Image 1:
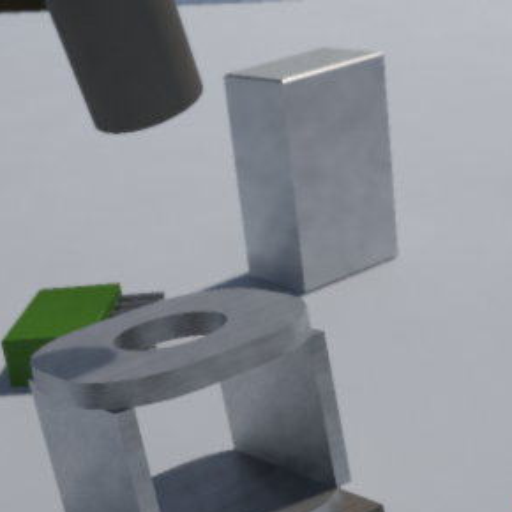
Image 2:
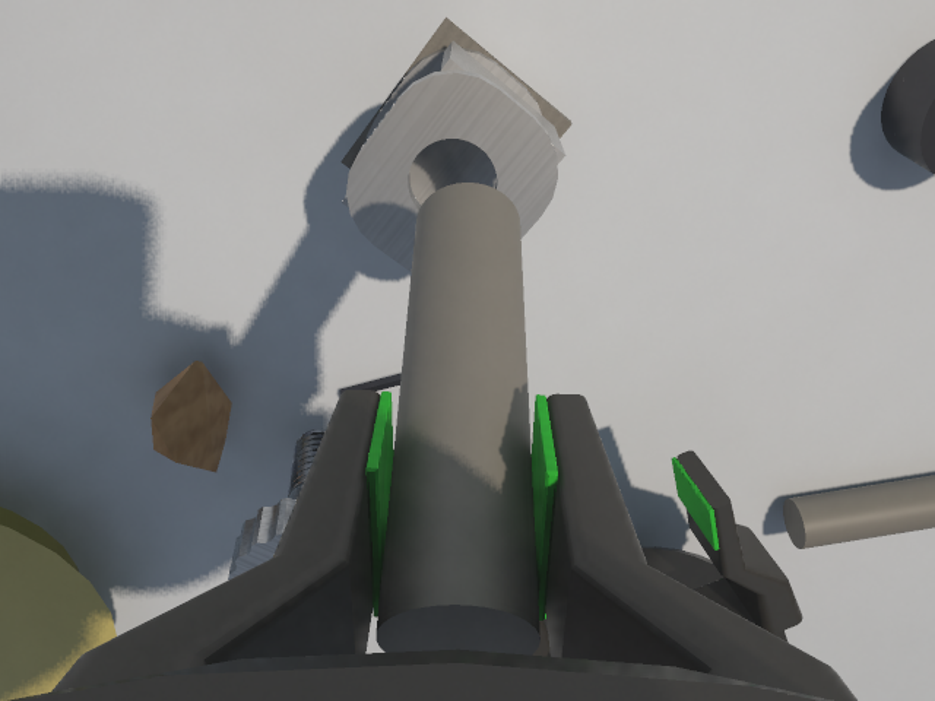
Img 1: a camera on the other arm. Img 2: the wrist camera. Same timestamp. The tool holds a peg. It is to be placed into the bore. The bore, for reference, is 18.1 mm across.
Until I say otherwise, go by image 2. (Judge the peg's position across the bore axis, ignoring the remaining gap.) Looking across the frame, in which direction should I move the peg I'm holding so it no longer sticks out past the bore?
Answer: To the left.
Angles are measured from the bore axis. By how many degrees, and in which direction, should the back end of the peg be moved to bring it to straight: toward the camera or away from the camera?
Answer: 18°, toward the camera
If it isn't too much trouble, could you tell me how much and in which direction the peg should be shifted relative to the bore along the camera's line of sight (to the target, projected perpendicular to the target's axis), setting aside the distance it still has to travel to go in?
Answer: 3.3 mm away from the camera
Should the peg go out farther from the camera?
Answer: Yes
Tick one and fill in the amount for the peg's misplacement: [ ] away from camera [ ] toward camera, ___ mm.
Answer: Toward camera, 3.3 mm
